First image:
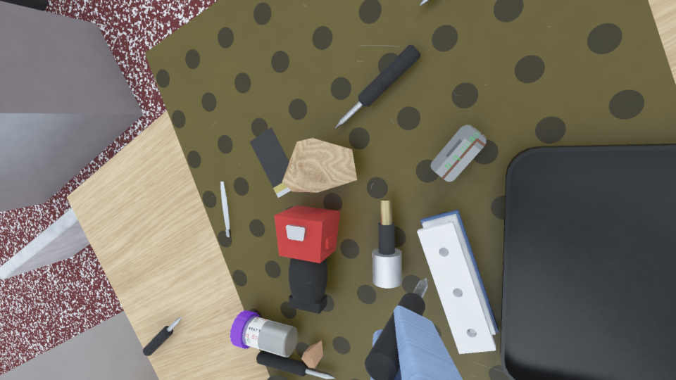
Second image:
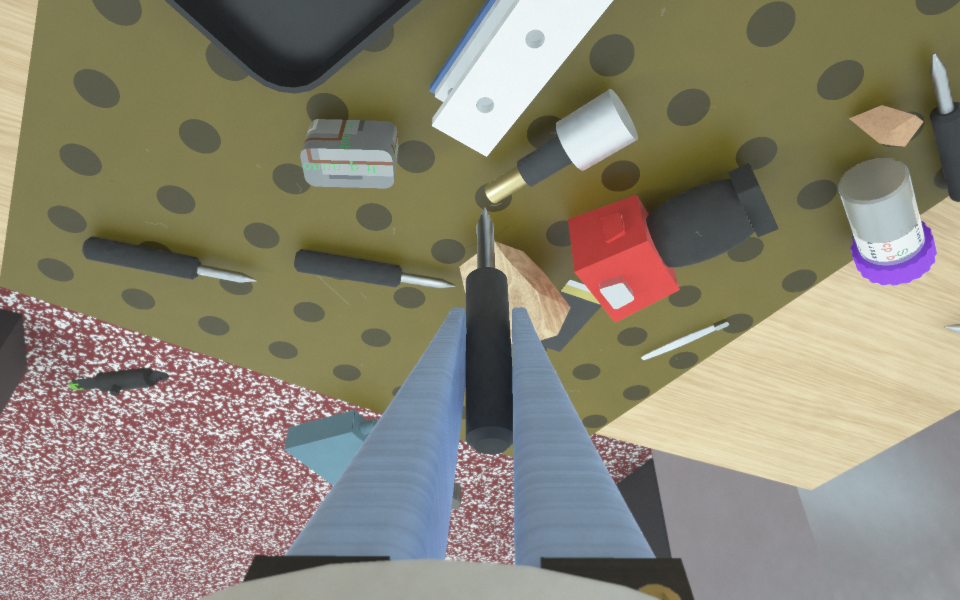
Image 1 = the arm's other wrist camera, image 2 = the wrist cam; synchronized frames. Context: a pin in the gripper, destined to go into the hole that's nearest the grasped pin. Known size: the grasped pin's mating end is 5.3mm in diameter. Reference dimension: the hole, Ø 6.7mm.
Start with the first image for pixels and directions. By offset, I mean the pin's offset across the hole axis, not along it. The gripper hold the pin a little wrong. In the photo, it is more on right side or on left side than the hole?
Left side
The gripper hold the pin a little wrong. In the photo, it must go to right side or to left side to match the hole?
Right side
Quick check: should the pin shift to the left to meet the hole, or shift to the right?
It should shift to the right.
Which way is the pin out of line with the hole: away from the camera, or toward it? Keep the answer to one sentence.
It is out of line toward the camera.
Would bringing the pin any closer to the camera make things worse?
Yes
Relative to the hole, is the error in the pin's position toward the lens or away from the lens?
Toward the lens
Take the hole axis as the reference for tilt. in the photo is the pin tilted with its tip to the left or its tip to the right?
right
